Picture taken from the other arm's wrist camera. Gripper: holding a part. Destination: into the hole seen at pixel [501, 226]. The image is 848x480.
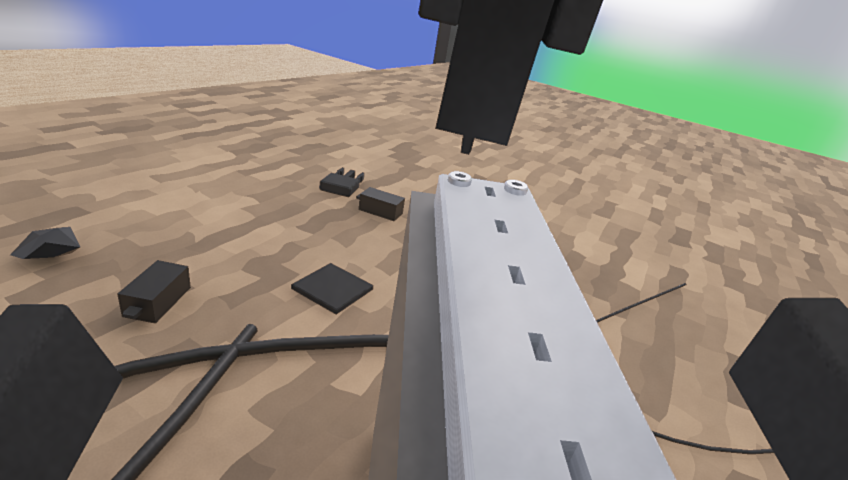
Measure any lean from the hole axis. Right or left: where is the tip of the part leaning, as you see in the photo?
left
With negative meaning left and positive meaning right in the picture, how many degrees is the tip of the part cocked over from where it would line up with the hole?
-3.4°
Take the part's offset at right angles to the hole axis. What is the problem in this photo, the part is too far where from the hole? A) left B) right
A
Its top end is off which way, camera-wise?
Toward the camera.
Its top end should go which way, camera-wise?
Away from the camera.
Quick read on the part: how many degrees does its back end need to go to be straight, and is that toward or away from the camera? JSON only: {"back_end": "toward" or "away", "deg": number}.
{"back_end": "away", "deg": 4.4}
